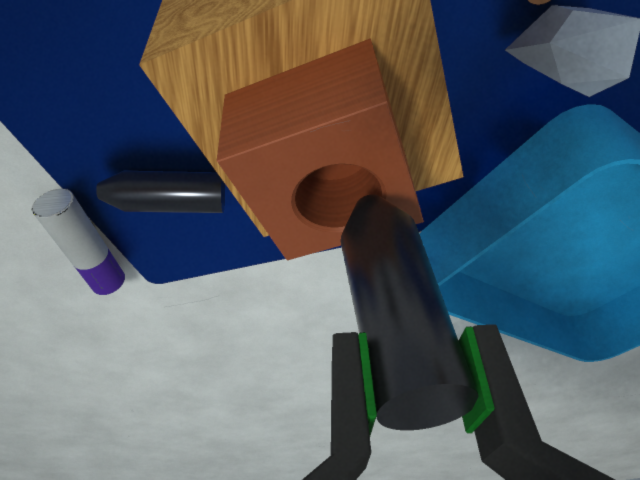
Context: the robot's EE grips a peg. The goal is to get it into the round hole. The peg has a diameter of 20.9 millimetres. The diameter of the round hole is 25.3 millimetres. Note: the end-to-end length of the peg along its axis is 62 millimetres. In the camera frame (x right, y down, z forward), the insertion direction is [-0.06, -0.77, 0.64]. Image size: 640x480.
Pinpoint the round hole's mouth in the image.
[338, 200]
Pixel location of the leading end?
[369, 205]
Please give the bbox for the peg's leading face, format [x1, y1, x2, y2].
[355, 194, 384, 216]
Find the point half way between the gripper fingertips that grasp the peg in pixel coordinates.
[409, 345]
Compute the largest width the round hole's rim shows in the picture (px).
87
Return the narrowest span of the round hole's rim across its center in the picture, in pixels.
62
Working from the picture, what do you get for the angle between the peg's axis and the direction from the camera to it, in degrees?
44
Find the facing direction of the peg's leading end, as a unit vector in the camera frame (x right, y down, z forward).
[-0.12, -0.73, 0.68]
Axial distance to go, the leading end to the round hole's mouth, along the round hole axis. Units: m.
0.0014 m
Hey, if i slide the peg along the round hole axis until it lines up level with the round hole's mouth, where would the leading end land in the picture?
[369, 202]
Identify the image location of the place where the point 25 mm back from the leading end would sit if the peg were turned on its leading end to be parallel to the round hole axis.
[382, 275]
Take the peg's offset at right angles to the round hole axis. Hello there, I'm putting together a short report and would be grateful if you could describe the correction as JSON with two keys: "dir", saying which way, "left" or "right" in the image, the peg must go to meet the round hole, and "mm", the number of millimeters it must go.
{"dir": "left", "mm": 8.7}
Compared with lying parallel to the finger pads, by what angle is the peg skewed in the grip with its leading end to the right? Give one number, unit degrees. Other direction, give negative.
-3
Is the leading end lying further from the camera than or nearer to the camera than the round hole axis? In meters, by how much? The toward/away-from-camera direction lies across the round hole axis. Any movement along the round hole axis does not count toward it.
0.0027 m further
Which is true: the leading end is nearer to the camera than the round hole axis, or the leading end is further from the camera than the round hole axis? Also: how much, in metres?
0.0027 m further
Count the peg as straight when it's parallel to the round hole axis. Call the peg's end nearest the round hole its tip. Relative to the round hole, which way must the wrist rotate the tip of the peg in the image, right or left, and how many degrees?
Right, 4 degrees
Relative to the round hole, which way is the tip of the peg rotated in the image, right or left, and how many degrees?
Left, 4 degrees
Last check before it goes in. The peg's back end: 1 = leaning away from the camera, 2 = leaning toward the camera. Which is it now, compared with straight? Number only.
2
